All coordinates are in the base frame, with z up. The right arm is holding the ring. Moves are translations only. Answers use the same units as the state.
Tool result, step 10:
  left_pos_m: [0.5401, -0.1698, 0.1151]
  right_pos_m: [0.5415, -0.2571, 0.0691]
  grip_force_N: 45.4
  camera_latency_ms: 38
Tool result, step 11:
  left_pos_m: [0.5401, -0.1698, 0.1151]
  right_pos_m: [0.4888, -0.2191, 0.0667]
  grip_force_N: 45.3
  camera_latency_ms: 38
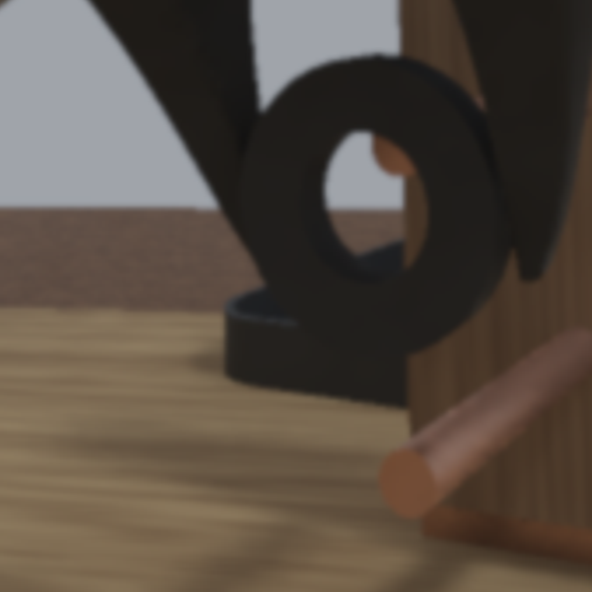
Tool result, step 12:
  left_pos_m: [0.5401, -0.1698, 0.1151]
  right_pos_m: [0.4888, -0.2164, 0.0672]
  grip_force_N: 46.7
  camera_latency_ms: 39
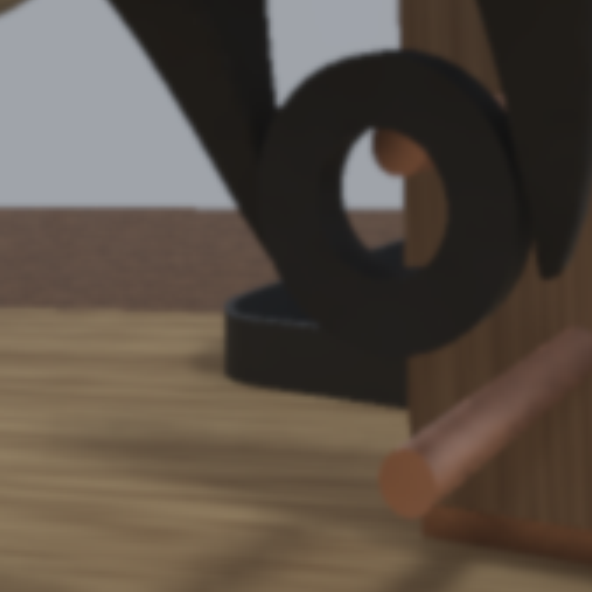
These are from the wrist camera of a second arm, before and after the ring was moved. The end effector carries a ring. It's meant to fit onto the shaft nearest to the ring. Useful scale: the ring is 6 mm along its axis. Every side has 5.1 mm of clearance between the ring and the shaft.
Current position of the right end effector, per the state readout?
[0.4888, -0.2164, 0.0672]
